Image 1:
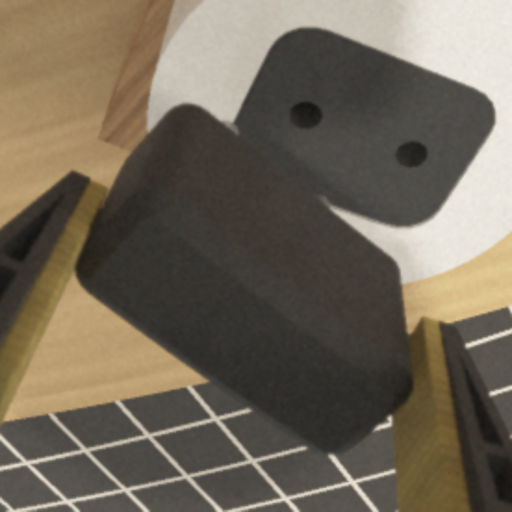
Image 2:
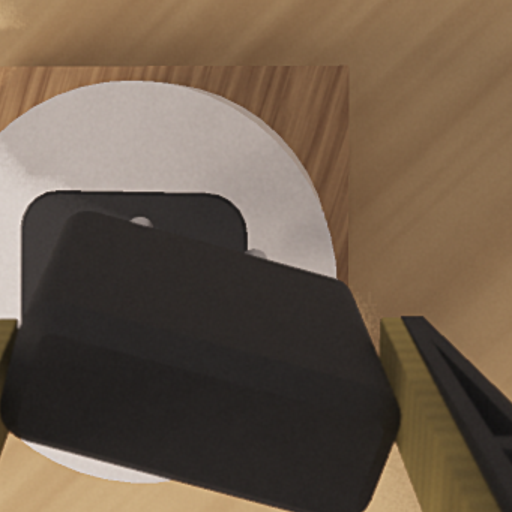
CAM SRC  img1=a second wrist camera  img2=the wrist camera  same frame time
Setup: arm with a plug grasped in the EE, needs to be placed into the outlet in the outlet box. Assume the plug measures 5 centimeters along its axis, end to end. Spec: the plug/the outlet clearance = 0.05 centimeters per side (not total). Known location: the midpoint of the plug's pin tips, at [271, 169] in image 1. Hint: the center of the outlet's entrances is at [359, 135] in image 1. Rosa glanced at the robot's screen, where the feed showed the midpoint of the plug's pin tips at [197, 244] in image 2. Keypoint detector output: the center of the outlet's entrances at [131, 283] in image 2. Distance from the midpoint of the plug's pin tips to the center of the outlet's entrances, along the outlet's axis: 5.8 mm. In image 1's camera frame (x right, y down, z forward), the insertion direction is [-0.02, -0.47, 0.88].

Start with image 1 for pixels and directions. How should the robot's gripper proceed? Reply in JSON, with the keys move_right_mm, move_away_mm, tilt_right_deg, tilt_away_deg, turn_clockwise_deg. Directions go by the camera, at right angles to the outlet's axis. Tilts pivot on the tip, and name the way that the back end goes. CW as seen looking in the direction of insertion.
{"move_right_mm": 14.1, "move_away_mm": -2.5, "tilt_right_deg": 1, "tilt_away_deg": 14, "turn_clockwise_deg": -17}
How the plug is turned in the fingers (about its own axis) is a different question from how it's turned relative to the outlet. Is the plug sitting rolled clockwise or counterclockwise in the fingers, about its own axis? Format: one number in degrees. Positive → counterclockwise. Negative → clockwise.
-17
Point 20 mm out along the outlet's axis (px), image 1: [364, 214]
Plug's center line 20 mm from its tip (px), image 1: [262, 226]
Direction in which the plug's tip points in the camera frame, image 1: [0.00, -0.25, 0.97]
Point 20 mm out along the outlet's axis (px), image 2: [105, 313]
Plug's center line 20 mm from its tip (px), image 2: [197, 299]
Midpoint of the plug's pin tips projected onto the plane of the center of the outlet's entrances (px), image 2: [201, 238]
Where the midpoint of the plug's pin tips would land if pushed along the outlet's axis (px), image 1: [272, 147]
